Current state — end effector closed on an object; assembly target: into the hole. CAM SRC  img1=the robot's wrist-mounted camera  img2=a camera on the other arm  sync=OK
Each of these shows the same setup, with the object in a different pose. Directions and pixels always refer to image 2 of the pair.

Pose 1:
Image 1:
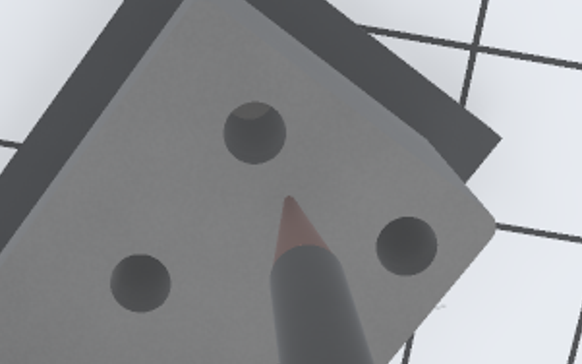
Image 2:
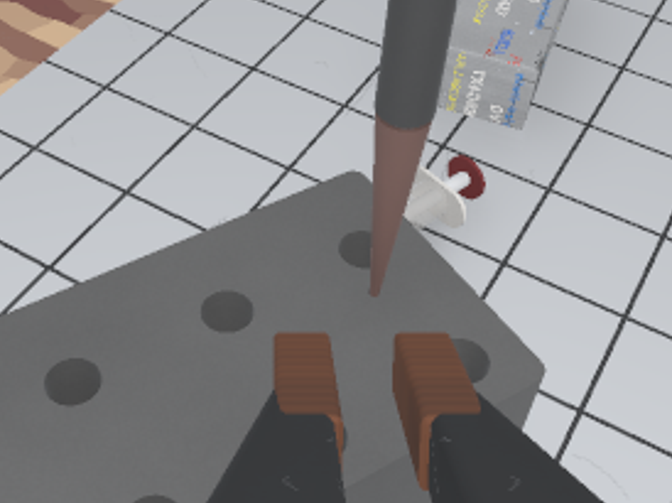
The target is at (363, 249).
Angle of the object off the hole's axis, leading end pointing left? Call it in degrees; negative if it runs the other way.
0
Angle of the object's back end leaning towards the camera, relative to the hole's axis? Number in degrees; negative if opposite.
0
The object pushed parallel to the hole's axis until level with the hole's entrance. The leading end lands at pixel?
(373, 297)

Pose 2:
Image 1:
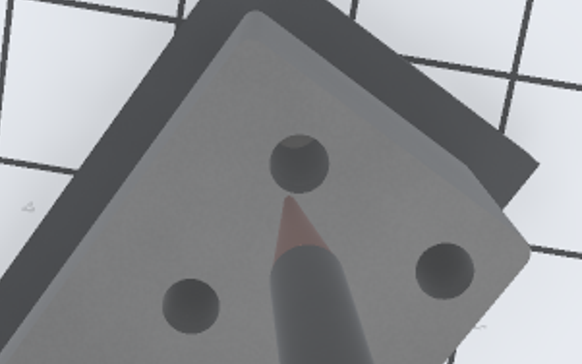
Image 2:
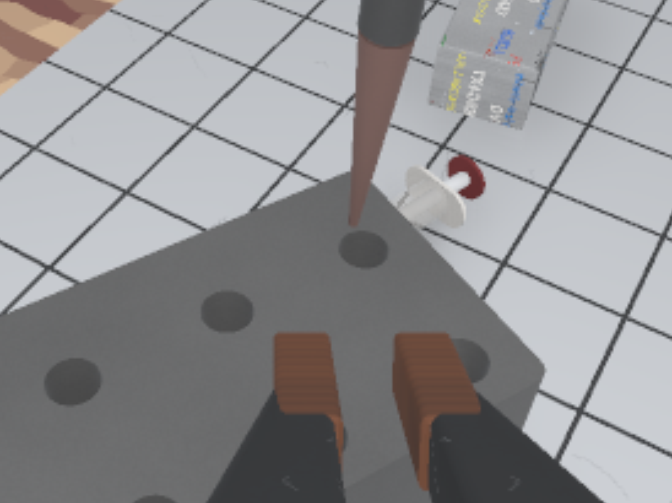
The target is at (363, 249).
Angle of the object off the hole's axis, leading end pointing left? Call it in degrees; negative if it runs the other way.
+2
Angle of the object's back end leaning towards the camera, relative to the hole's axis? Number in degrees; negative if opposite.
+1
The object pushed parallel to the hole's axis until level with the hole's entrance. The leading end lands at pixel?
(348, 260)

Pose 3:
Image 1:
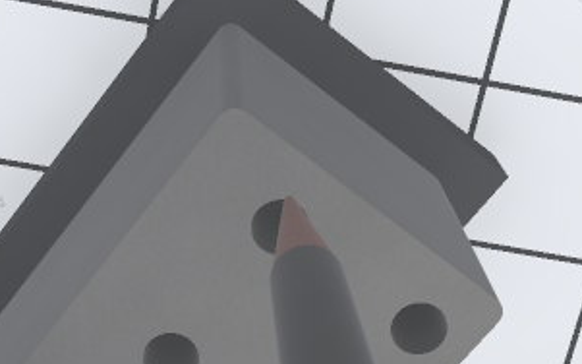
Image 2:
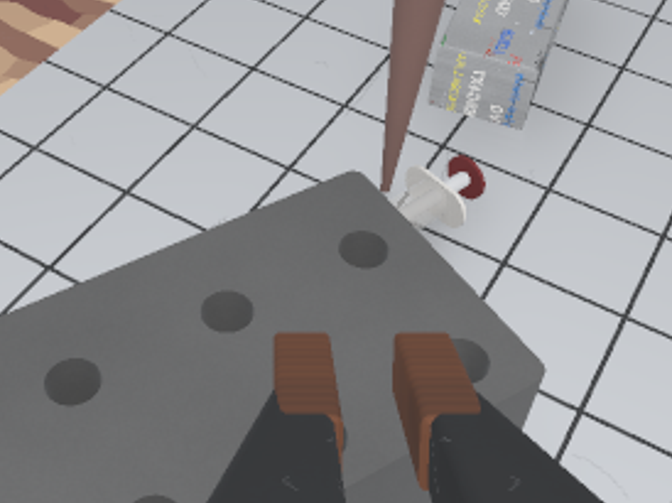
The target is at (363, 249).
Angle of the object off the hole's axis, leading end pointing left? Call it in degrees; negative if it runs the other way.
+1
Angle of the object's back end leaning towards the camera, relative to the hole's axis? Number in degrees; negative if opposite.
-6
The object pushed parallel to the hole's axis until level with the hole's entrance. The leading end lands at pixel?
(379, 223)

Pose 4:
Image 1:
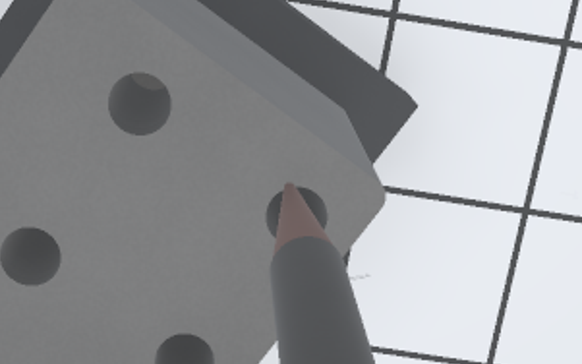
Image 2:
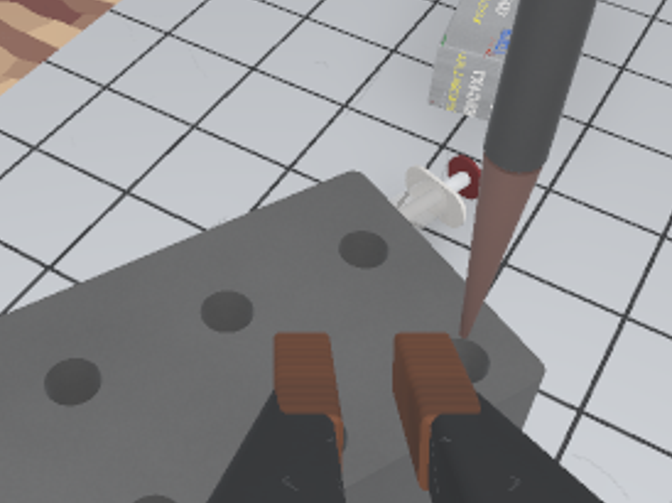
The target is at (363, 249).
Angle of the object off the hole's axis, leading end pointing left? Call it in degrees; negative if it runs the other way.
0
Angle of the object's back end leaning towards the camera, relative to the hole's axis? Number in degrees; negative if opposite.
0
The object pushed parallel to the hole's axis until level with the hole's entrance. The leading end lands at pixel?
(462, 337)

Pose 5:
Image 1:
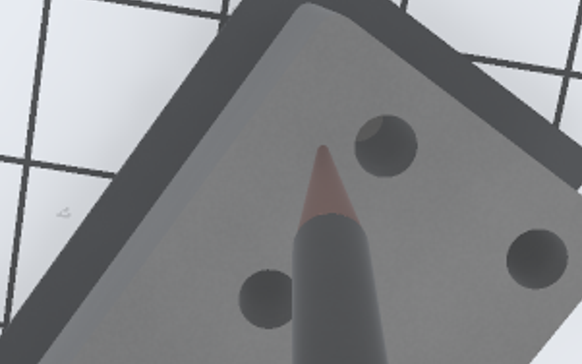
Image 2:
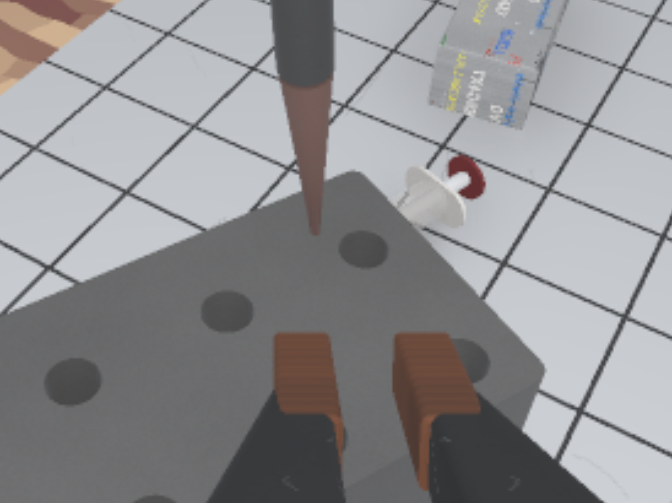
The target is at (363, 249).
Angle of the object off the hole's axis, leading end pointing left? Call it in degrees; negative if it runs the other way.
-5
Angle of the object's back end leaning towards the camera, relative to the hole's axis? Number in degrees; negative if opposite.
+7
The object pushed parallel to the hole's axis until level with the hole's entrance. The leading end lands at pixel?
(315, 235)
